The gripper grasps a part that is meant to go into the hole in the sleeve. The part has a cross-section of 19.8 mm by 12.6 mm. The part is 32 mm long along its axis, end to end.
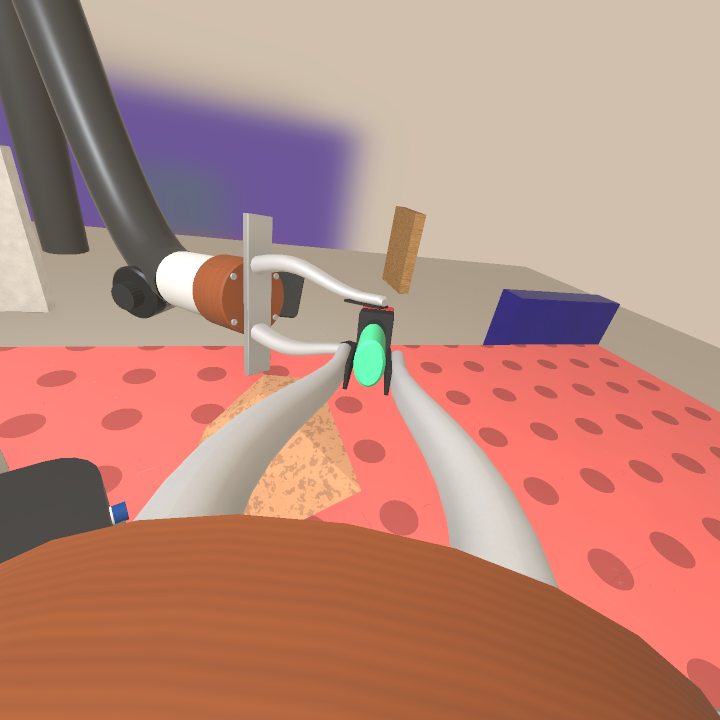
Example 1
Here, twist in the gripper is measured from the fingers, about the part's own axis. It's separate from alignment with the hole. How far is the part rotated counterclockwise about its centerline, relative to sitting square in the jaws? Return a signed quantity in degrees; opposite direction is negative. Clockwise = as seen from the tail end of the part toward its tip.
2

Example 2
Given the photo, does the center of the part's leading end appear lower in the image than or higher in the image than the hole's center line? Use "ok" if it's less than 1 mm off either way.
Higher

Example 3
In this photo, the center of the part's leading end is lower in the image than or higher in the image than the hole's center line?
Higher

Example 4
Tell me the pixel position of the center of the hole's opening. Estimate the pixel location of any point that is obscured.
(374, 336)

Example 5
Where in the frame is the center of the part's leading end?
(372, 343)

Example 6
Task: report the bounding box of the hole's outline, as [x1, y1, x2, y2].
[362, 318, 386, 354]

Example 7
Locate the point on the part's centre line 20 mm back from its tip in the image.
(370, 355)

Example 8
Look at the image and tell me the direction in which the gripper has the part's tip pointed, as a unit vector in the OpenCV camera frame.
[0.07, -0.31, 0.95]

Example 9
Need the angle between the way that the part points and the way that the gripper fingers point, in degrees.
0

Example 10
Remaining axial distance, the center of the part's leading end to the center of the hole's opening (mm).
Hard to tell when looking along the axis: probably 13 to 33 mm. A look from the side would settle it.

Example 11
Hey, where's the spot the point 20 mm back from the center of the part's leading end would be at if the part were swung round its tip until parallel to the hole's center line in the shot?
(369, 355)

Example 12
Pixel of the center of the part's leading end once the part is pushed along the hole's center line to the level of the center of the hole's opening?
(374, 332)
